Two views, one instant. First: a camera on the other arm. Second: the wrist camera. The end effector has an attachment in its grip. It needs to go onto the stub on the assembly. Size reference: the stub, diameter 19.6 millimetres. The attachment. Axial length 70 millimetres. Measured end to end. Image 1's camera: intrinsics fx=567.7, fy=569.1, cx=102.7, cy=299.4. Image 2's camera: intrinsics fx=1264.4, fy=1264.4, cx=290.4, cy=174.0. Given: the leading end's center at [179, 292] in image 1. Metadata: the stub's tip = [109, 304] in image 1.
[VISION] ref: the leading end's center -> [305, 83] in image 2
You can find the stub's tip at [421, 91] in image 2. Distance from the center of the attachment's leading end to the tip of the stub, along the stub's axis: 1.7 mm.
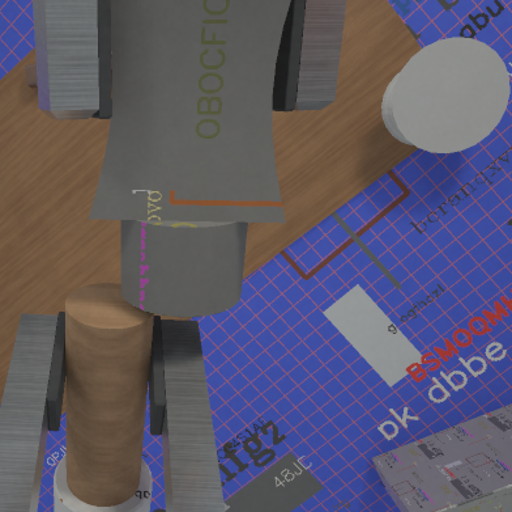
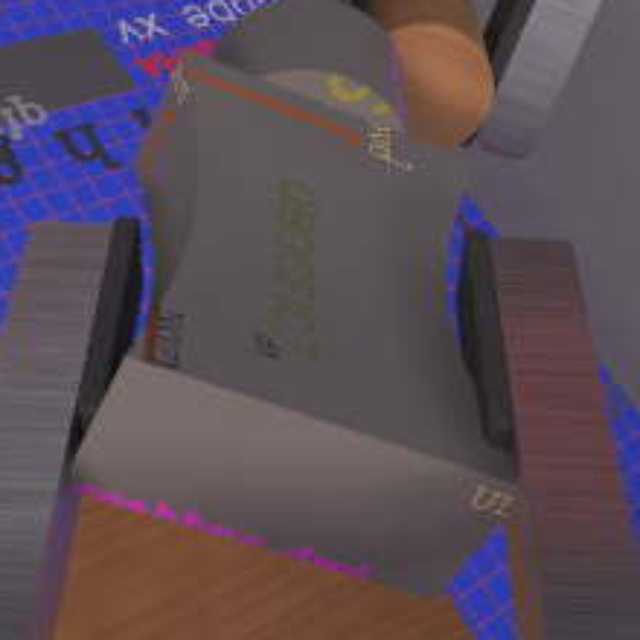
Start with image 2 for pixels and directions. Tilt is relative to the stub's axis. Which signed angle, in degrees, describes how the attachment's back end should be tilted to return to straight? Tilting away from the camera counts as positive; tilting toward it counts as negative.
-7°

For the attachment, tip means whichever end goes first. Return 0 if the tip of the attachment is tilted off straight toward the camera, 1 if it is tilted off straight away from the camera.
0

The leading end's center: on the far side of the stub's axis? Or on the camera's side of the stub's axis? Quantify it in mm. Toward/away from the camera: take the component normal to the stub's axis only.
camera's side, 3 mm

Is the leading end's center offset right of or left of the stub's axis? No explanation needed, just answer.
left

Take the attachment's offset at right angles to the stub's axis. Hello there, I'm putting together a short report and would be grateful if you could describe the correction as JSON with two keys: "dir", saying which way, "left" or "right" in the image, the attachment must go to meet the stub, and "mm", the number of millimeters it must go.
{"dir": "right", "mm": 16}
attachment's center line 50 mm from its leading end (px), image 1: [192, 45]
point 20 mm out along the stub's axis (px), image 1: [113, 218]
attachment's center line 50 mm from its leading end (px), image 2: [297, 336]
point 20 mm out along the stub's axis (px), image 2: [432, 160]
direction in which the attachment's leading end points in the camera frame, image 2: [0.03, -0.58, 0.81]
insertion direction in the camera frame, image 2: [0.03, -0.48, 0.88]
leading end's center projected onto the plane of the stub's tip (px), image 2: [306, 78]
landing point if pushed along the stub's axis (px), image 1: [179, 298]

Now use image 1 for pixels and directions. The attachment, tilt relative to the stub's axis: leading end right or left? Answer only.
right
